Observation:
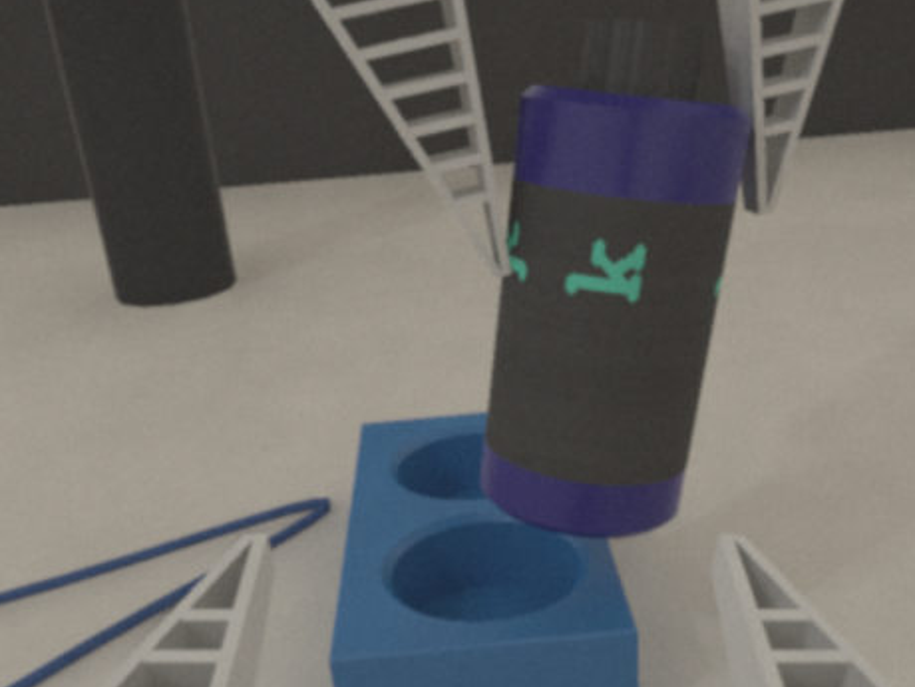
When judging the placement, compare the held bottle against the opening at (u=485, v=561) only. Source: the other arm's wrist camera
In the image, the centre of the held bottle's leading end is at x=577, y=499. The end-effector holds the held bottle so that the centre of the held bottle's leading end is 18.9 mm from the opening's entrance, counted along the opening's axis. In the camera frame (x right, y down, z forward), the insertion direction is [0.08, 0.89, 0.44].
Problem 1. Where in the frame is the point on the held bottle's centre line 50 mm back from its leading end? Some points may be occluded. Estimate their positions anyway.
x=611, y=267

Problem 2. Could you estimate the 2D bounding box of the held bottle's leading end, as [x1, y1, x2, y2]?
[488, 465, 667, 538]

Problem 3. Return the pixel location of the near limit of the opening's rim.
x=484, y=616

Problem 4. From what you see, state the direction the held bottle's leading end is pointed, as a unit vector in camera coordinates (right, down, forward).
[-0.10, 0.92, 0.37]

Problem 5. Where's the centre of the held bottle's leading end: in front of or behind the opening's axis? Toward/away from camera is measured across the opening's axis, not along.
in front

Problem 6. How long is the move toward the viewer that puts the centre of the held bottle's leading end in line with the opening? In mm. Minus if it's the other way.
-7.9

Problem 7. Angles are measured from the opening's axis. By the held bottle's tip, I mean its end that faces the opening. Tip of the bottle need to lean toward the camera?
No

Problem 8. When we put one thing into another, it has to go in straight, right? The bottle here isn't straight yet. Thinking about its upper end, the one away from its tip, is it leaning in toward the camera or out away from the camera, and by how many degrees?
Out away from the camera, 4.8 degrees.

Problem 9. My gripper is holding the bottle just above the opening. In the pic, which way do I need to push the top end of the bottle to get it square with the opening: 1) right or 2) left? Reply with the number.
2

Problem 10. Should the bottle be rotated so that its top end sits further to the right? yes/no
no

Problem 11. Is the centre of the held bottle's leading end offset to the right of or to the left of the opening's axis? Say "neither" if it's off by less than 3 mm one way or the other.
right

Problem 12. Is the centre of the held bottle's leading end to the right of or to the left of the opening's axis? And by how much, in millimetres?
right, 21.5 mm
